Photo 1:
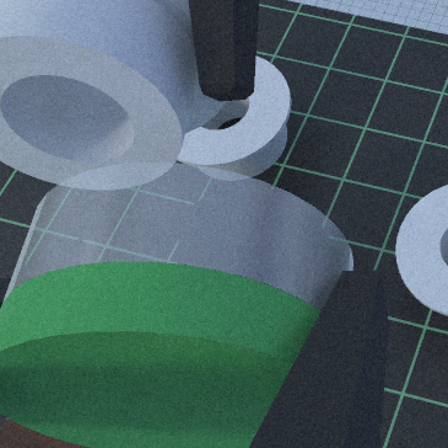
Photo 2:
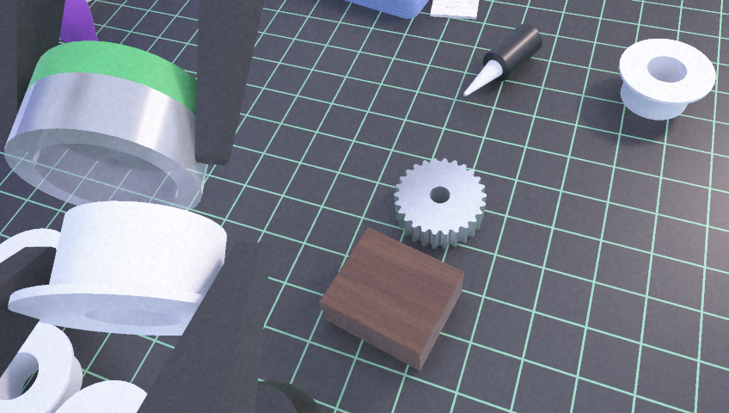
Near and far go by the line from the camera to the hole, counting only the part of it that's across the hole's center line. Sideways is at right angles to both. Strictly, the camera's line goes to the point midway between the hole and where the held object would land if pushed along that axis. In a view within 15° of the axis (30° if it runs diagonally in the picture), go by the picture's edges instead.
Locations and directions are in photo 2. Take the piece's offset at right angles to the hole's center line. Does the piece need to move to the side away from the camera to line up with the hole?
Yes

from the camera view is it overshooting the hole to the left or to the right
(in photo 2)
to the right

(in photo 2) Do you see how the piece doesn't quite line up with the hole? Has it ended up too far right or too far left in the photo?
It's ended up too far right.

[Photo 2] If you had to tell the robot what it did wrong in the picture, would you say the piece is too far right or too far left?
I'd say it's too far right.

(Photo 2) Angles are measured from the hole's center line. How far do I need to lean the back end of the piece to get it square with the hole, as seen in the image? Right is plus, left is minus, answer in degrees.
-4°

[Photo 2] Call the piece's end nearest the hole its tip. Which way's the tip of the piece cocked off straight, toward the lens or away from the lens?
Toward
